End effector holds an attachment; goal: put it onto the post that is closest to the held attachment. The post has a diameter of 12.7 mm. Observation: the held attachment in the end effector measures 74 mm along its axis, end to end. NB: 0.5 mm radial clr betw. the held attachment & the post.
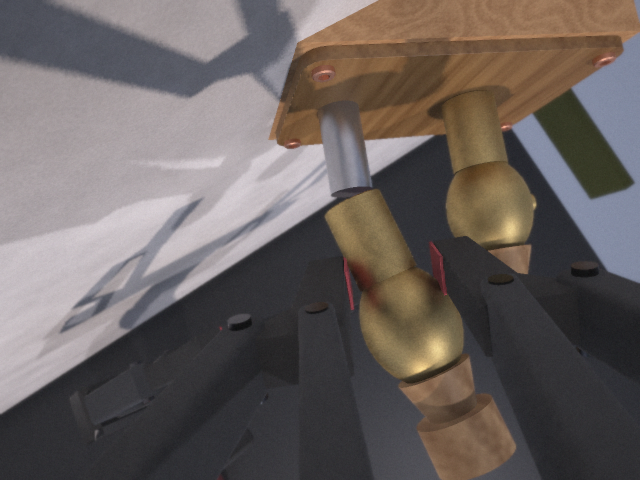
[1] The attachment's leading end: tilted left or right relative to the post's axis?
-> left

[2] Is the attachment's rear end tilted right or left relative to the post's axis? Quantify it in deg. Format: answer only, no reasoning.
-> right, 16°

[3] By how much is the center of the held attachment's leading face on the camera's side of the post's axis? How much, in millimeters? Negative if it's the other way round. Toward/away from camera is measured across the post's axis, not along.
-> 11.0

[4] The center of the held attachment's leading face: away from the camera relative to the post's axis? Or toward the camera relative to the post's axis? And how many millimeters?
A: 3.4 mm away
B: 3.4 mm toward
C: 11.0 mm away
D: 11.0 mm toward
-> D

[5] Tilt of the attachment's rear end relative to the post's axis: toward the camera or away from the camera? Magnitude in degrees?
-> 0°
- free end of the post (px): [351, 192]
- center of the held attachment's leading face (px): [351, 203]
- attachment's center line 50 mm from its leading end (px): [433, 371]
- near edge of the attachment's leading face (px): [350, 197]
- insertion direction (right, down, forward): [-0.15, -0.98, 0.13]
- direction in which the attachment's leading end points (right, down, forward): [-0.42, -0.89, 0.15]
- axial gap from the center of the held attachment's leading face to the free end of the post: 5.4 mm
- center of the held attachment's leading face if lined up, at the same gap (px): [354, 209]
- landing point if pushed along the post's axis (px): [348, 184]
